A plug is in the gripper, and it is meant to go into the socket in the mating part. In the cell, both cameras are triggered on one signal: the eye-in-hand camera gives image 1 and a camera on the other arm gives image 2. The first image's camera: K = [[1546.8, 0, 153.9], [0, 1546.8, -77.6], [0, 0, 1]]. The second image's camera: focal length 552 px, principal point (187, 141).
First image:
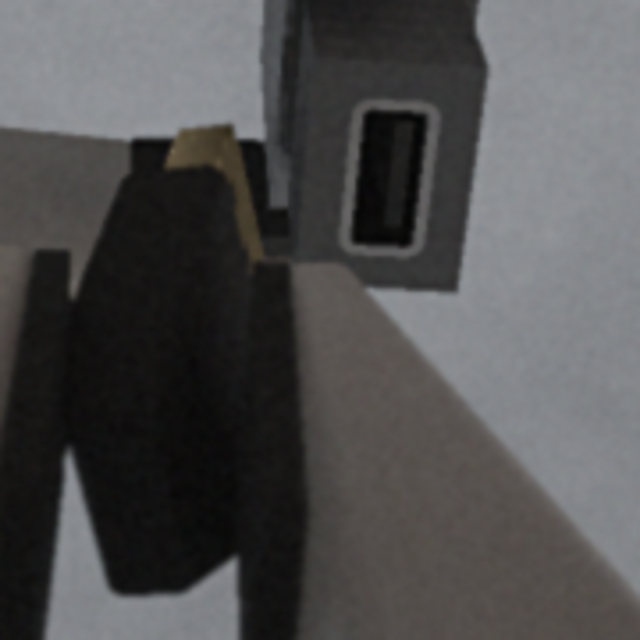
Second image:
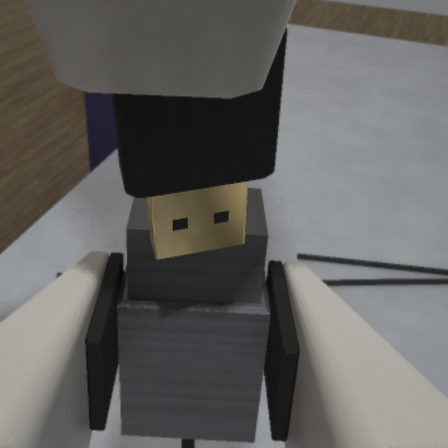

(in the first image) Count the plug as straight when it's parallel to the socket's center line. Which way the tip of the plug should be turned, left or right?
It should be turned to the left.

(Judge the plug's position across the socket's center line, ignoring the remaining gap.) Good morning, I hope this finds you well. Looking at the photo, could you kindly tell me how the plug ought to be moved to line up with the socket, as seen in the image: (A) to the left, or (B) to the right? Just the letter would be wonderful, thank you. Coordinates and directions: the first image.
B

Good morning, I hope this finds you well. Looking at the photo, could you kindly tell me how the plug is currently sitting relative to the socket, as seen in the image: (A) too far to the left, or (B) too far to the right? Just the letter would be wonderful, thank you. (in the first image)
A

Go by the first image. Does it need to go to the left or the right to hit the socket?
right

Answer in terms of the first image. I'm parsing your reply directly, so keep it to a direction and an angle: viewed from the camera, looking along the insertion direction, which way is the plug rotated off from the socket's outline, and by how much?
counterclockwise 15°

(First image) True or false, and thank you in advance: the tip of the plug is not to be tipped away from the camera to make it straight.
True

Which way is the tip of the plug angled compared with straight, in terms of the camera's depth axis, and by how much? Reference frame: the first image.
Away from the camera, 4°

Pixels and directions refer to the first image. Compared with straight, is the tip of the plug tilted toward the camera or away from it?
The tip is tilted 4° away from the camera.

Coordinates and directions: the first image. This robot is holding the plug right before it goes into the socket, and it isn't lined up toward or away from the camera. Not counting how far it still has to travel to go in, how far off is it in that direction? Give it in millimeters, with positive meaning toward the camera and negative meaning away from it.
+2 mm

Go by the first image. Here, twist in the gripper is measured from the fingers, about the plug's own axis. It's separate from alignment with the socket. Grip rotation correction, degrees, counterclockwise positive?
-15°
